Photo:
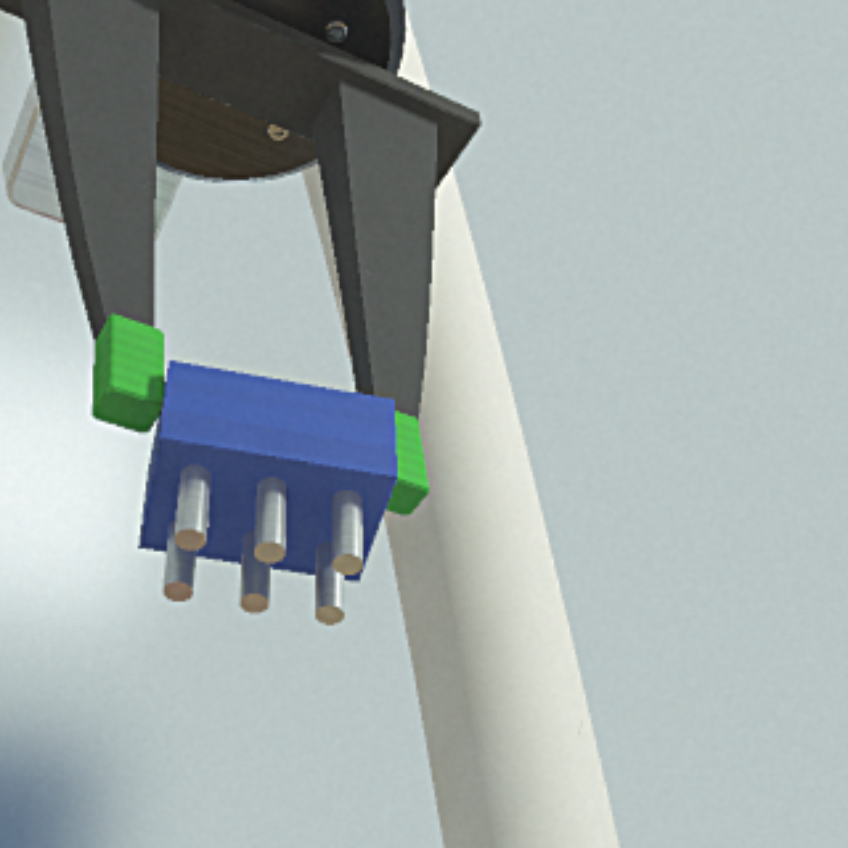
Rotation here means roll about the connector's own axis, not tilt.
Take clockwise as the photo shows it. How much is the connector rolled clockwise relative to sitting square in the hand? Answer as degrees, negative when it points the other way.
-16
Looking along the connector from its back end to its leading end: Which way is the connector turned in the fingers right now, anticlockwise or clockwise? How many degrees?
Clockwise, 16 degrees
